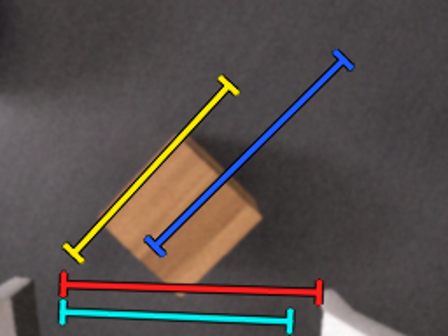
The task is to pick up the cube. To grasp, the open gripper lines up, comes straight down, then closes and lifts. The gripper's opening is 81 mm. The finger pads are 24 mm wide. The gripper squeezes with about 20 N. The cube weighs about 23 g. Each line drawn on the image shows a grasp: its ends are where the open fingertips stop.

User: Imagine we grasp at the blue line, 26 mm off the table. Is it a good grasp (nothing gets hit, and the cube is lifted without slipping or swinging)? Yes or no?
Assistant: No
